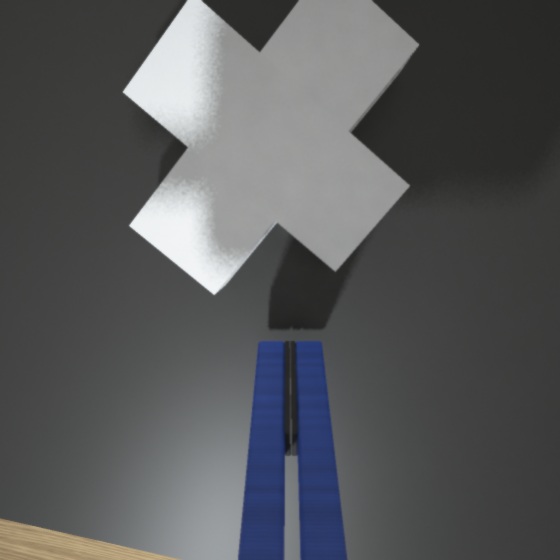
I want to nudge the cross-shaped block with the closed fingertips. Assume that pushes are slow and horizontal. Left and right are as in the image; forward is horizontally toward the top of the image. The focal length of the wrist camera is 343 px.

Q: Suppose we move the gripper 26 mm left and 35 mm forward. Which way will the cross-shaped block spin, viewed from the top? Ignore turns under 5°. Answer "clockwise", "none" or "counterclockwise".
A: clockwise

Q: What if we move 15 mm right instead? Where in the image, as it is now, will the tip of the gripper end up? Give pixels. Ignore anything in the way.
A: [338, 352]

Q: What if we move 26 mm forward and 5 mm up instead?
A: [290, 270]

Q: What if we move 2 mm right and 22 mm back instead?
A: [296, 418]

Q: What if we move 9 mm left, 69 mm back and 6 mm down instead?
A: [263, 533]
